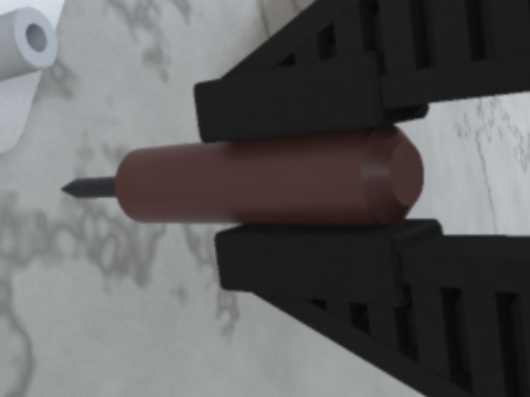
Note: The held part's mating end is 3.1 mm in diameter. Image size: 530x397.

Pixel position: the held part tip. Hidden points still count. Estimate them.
x=61, y=189
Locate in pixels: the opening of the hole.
x=36, y=37
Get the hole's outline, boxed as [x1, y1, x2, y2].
[25, 23, 47, 52]
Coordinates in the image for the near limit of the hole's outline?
x=26, y=39
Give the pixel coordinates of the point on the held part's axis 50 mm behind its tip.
x=307, y=178
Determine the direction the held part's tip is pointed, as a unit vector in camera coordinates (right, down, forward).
[-0.72, 0.03, 0.70]
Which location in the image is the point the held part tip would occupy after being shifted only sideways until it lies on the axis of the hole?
x=58, y=31
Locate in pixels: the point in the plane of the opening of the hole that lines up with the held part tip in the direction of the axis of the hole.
x=39, y=192
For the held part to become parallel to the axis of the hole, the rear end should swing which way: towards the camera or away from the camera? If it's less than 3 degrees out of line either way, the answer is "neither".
away
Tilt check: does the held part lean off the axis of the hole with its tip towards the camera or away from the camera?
away
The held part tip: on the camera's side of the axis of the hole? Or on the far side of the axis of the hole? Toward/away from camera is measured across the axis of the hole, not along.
camera's side
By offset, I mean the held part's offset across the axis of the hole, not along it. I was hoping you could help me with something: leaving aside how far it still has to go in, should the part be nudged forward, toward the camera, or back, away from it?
back
